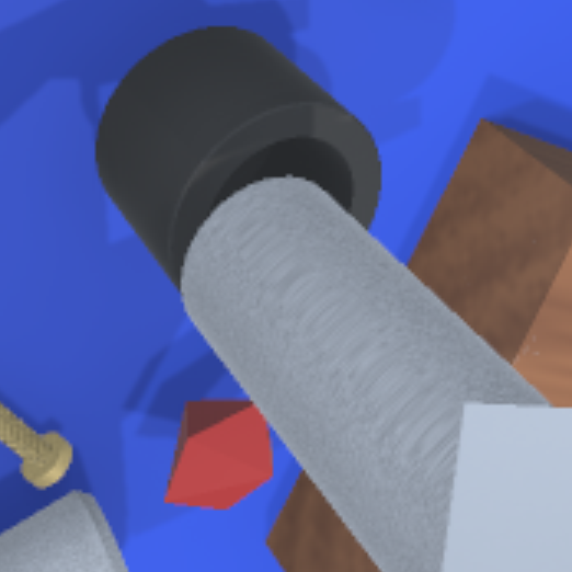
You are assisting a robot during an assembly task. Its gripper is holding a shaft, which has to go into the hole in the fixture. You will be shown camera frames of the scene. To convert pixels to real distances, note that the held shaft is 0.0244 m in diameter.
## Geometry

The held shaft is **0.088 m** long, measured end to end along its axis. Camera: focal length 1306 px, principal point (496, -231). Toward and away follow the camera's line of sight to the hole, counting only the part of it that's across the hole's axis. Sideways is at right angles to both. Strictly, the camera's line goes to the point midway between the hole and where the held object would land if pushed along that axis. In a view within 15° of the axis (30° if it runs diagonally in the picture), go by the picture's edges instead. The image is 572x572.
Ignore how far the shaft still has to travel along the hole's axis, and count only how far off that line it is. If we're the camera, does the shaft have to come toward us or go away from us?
away from us
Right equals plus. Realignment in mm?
5.9 mm
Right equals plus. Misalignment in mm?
-5.9 mm
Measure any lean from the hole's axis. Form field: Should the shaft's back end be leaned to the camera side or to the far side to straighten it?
The back end should be leaned 1.6° to the far side.
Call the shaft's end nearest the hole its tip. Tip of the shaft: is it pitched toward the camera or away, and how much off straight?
Away, 1.6°
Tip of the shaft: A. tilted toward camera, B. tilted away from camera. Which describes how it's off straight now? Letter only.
B
